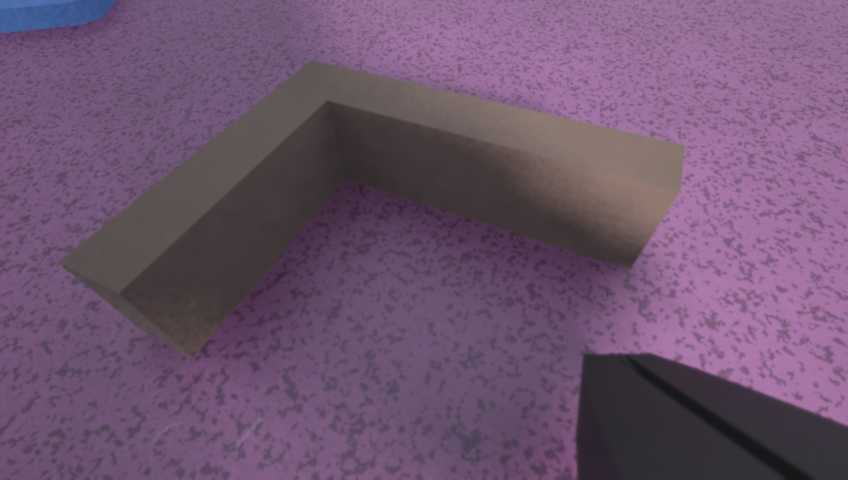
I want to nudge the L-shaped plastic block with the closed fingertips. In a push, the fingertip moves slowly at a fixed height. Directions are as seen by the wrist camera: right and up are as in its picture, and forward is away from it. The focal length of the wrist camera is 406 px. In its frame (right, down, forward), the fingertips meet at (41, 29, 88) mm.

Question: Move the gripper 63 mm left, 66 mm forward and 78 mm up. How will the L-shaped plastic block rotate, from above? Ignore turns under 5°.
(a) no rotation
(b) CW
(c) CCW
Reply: c
